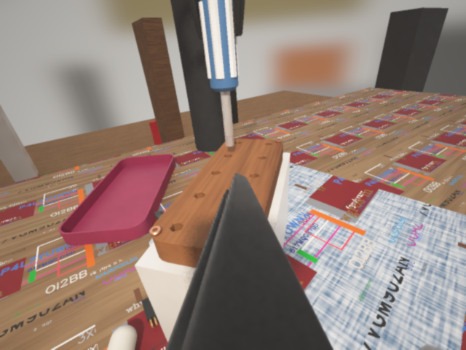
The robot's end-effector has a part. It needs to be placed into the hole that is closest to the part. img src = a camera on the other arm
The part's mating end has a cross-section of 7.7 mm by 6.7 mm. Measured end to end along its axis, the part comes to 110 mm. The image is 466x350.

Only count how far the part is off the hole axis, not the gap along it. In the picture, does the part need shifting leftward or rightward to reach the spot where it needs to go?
It needs shifting leftward.
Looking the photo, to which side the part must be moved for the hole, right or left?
Left
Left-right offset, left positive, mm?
-2.5 mm
